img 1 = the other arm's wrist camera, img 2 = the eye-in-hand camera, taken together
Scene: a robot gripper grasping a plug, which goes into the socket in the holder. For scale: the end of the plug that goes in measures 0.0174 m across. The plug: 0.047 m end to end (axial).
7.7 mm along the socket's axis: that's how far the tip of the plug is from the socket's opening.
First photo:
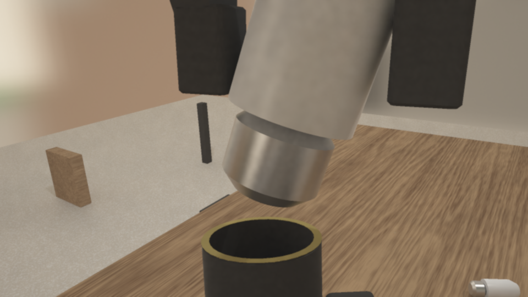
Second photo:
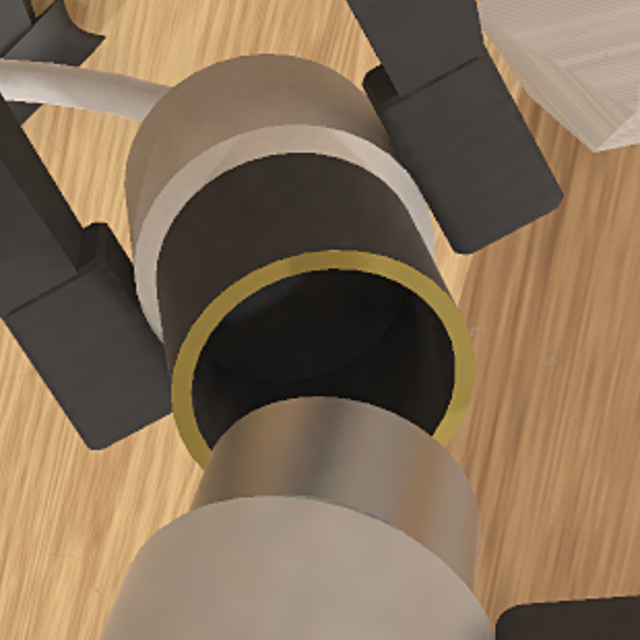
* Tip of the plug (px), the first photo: (265, 190)
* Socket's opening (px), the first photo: (261, 236)
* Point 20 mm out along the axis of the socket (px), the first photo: (257, 121)
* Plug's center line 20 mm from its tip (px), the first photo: (301, 80)
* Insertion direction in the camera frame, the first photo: [0.04, 0.99, 0.15]
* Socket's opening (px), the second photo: (324, 385)
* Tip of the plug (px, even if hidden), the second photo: (345, 483)
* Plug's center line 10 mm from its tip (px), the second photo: (317, 598)
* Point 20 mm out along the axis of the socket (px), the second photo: (389, 592)
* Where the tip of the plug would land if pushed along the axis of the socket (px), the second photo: (323, 412)
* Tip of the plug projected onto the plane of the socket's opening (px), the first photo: (267, 232)
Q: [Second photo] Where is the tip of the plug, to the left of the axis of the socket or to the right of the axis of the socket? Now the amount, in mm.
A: Left, 0.6 mm
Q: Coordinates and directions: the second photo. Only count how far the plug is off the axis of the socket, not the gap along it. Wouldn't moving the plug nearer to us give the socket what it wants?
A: Yes
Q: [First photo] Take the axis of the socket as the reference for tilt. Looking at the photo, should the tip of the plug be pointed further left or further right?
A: It should be pointed further right.
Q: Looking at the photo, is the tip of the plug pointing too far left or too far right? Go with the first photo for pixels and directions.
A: It's pointing too far left.
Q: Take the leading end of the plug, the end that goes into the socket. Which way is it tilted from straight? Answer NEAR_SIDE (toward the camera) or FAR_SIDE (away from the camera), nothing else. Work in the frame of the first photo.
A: FAR_SIDE
